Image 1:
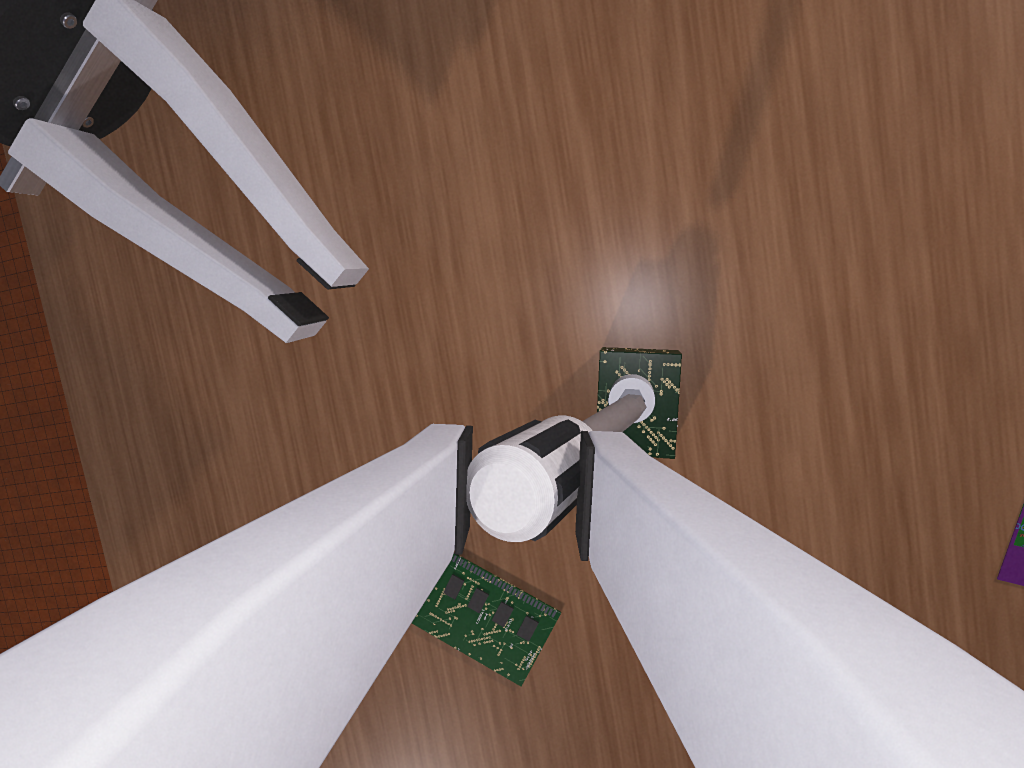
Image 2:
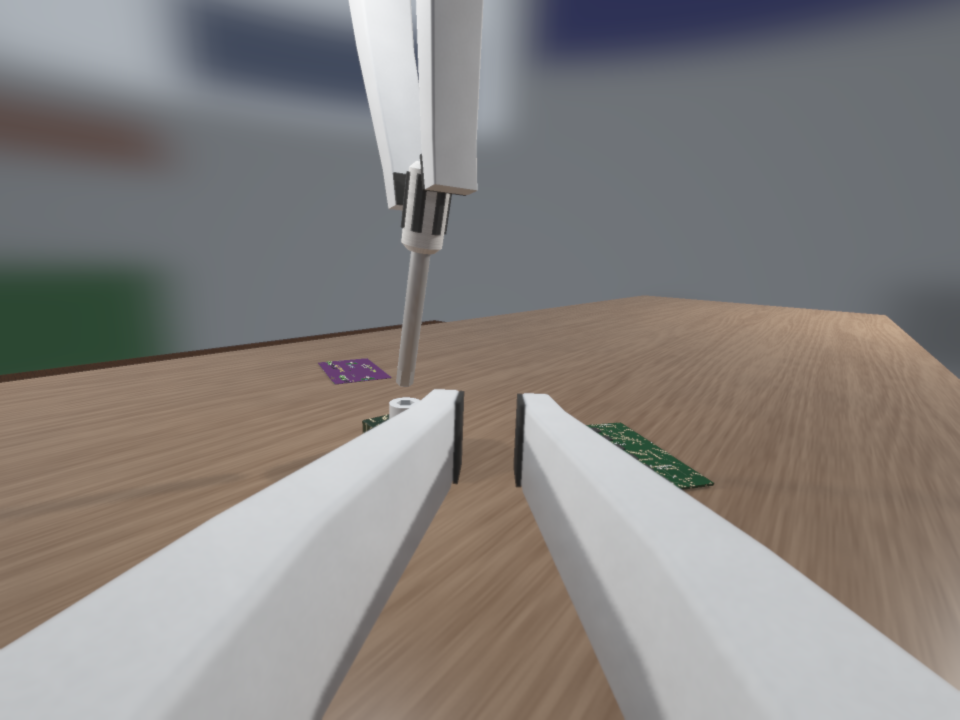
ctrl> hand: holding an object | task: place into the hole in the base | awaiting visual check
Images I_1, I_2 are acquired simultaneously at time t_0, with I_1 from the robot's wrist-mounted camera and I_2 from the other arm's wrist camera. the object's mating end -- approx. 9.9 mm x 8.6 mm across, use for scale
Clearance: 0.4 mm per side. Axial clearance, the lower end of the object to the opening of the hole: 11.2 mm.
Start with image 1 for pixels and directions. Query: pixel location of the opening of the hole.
(631, 400)
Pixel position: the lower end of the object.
(634, 405)
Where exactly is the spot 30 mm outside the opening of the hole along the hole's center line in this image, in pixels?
(631, 414)
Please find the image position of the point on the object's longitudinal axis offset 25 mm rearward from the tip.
(617, 417)
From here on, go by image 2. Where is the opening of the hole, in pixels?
(405, 402)
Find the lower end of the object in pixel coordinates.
(404, 383)
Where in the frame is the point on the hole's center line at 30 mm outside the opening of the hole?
(405, 352)
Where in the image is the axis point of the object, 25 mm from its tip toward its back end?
(409, 344)
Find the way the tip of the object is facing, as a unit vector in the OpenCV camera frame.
[-0.18, 0.90, 0.39]
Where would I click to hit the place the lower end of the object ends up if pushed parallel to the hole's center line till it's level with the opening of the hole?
(404, 402)
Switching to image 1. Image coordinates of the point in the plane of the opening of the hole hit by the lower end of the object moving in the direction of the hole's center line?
(634, 400)
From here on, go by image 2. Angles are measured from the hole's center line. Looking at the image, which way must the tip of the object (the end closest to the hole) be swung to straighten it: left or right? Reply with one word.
right
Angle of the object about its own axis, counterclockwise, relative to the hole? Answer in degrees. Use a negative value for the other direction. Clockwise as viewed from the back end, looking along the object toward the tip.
-1
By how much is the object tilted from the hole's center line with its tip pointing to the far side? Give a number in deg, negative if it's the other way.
11
